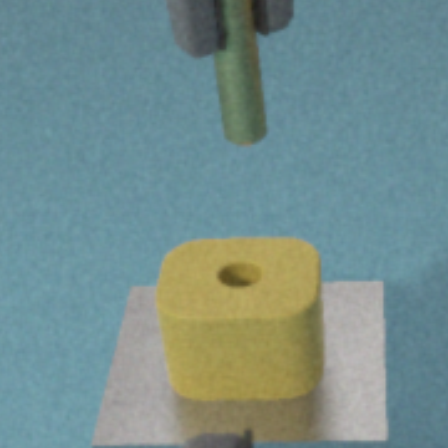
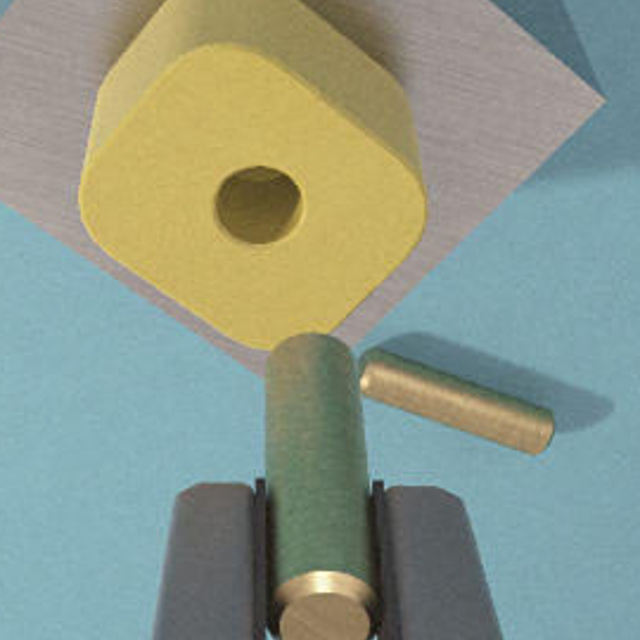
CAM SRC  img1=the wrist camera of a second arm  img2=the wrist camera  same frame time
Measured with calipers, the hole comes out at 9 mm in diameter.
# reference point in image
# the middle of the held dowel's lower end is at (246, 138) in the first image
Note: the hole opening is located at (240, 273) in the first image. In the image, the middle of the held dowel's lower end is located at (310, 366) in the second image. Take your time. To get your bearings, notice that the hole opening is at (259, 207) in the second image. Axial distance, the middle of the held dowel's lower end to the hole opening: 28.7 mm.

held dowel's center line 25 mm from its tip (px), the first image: (229, 5)
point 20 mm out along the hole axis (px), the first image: (230, 186)
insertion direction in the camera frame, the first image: [0.03, 0.75, 0.67]
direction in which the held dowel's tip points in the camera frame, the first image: [0.05, 0.76, 0.64]
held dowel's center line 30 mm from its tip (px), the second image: (322, 590)
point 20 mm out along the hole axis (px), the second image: (259, 311)
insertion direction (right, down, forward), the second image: [0.02, -0.60, 0.80]
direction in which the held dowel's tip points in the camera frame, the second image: [0.03, -0.57, 0.82]
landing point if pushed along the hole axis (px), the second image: (303, 209)
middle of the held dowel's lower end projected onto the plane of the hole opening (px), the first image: (259, 265)
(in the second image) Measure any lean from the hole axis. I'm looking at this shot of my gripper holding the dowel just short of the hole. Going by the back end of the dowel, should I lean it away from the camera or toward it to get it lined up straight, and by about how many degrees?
Away from the camera, 2°
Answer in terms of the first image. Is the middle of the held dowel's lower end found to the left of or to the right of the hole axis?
right
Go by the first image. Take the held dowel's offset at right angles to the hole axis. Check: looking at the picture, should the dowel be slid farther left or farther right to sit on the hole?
Farther left
